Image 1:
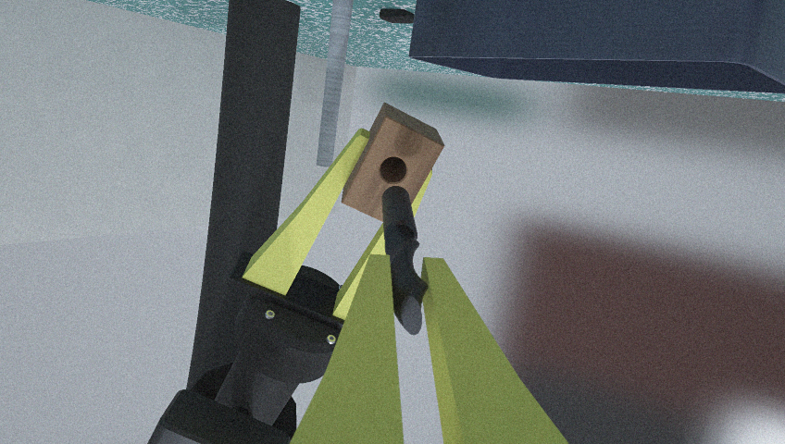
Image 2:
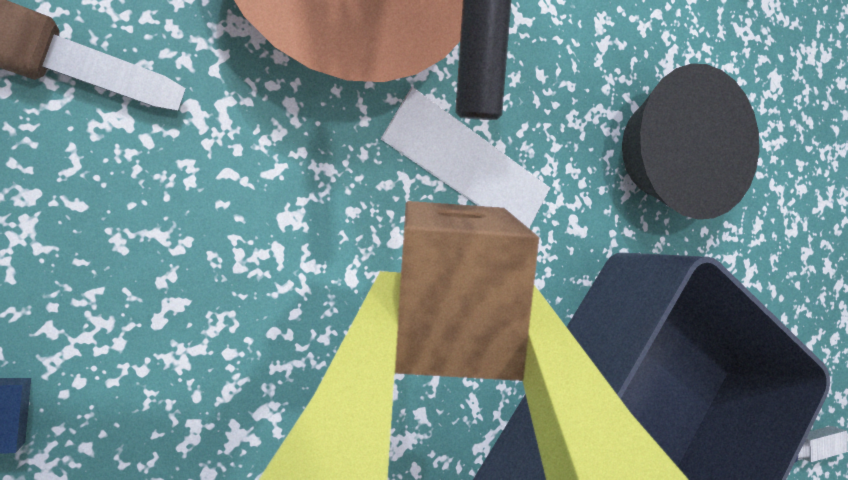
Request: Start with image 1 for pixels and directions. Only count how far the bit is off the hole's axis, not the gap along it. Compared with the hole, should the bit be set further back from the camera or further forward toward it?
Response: Further forward

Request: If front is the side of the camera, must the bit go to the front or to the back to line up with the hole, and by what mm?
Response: To the front, 4 mm.

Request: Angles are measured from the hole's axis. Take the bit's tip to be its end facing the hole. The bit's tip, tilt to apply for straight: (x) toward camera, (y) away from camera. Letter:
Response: x
